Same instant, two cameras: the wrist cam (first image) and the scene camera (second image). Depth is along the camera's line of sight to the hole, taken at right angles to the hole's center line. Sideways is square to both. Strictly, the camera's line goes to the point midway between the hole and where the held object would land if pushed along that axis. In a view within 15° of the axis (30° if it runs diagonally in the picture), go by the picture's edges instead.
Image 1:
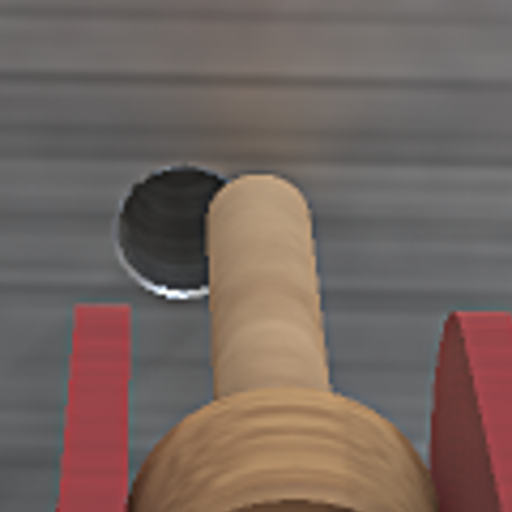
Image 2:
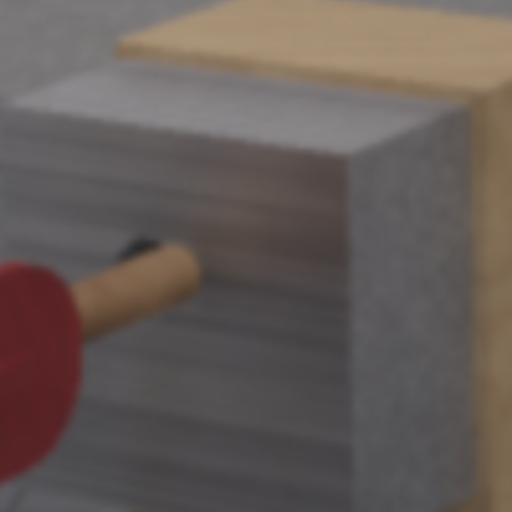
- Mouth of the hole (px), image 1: (184, 232)
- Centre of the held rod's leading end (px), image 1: (258, 222)
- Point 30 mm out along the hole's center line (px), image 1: (189, 485)
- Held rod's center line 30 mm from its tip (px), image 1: (278, 476)
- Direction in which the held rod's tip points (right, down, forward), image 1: [0.01, -0.47, 0.88]
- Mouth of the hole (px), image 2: (148, 275)
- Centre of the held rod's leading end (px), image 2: (176, 273)
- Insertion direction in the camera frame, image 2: [0.63, -0.16, 0.76]
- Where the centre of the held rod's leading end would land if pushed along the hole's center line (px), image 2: (181, 270)
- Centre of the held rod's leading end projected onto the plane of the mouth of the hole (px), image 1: (257, 215)

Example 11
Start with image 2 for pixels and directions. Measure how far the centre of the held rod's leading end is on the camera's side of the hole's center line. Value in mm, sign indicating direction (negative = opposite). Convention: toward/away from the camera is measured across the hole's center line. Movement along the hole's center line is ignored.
+4.1
